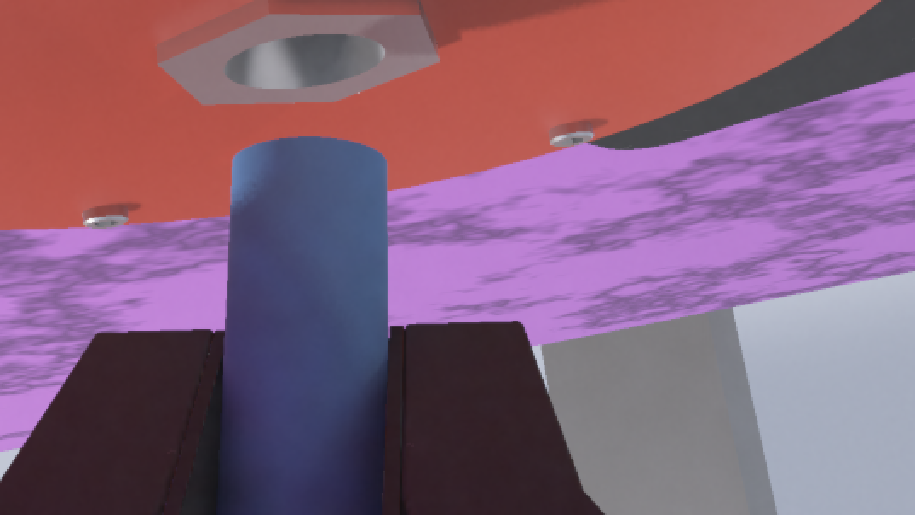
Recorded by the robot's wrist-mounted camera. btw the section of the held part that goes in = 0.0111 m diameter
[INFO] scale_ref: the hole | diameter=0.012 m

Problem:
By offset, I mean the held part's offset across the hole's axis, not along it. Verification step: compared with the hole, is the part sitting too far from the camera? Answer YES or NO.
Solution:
NO

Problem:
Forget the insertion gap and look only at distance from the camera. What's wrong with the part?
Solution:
Too close to the camera.

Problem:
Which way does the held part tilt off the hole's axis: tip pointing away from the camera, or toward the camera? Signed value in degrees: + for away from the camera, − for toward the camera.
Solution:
6

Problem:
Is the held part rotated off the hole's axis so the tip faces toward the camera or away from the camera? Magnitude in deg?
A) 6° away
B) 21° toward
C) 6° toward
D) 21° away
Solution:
A
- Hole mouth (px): (305, 62)
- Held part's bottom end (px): (310, 164)
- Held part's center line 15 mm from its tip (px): (306, 375)
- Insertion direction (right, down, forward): [-0.15, -0.93, 0.33]
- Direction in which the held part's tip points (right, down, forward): [-0.03, -0.90, 0.44]
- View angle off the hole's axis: 71°
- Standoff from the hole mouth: 8.0 mm
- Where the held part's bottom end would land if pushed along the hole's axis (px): (297, 60)
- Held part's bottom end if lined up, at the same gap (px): (317, 166)
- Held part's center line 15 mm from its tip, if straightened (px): (335, 376)
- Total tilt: 9°
